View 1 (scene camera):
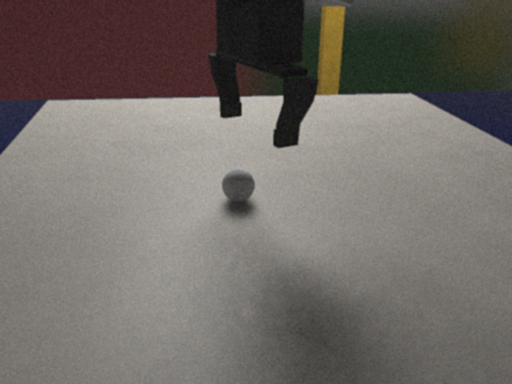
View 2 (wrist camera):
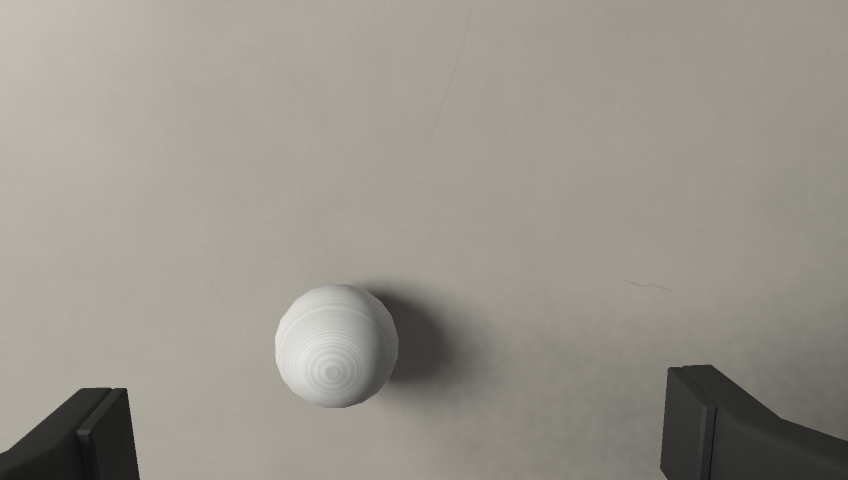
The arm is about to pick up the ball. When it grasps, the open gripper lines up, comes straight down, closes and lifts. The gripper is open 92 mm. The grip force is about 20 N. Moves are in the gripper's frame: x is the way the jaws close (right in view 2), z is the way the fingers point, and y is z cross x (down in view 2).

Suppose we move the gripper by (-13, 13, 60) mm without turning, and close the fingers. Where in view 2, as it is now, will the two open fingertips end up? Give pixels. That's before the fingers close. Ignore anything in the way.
(174, 365) and (523, 352)

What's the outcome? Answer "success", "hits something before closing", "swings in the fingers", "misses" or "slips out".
success
